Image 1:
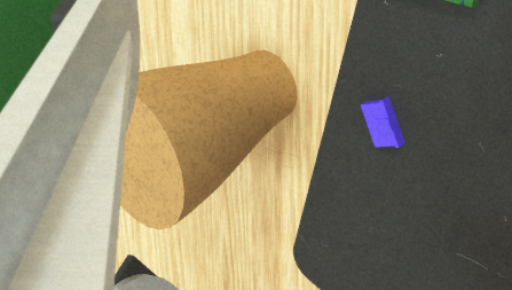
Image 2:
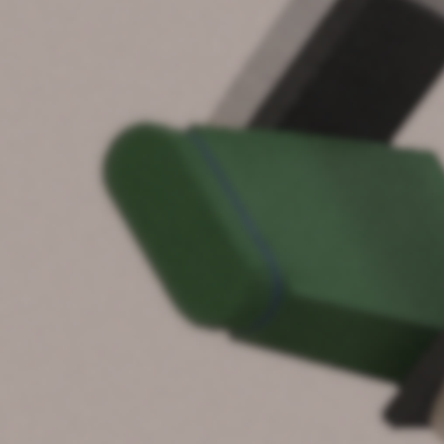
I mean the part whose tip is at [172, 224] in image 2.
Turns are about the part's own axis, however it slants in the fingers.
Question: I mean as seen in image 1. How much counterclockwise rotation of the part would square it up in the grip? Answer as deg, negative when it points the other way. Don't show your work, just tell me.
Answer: -18
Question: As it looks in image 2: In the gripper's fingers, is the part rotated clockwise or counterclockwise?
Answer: Clockwise
